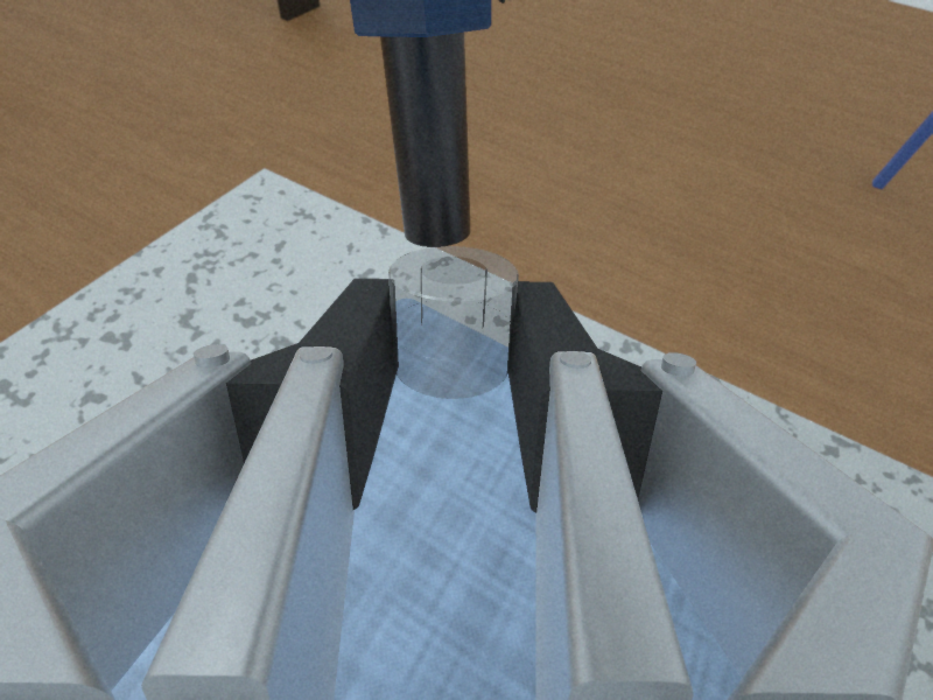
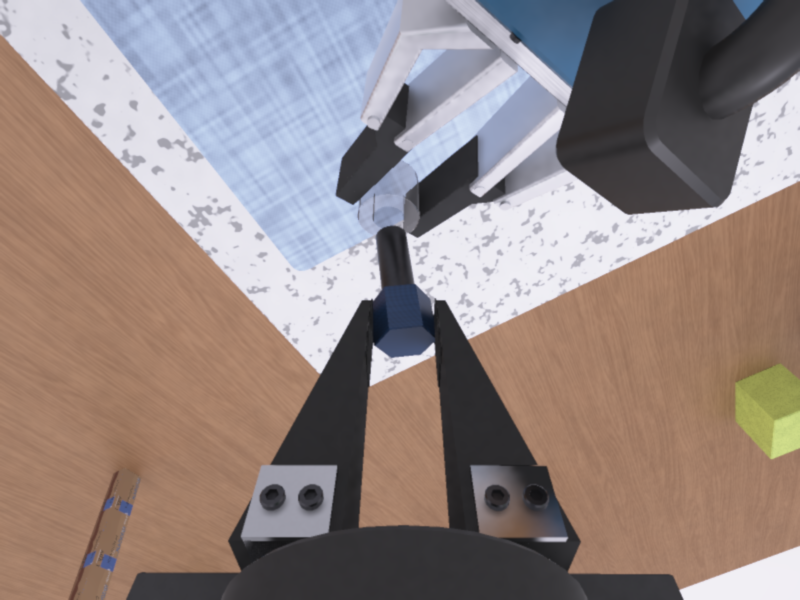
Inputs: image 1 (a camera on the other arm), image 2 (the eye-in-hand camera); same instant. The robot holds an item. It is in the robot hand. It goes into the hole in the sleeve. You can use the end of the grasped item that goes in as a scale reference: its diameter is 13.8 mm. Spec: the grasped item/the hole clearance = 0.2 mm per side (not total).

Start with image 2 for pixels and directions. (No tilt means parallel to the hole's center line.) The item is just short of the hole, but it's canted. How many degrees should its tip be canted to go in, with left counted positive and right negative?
-7°

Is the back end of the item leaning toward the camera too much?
Yes

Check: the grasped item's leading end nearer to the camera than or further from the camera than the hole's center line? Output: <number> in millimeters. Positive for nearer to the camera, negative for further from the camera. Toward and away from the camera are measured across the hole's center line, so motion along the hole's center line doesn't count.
-4.5

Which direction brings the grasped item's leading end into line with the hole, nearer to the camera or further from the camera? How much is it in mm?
4.5 mm nearer

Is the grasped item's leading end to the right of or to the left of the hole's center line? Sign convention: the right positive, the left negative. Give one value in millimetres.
1.3
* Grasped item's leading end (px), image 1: (437, 231)
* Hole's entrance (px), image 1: (454, 269)
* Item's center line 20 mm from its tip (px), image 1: (429, 130)
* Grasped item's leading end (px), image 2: (391, 236)
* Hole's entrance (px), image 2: (388, 218)
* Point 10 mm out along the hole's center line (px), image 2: (388, 234)
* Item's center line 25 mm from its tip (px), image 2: (397, 280)
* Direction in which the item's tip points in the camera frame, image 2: [-0.11, -0.79, 0.60]
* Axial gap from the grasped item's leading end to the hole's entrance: 7.1 mm
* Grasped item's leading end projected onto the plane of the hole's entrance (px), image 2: (391, 225)
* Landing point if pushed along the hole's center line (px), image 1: (437, 263)
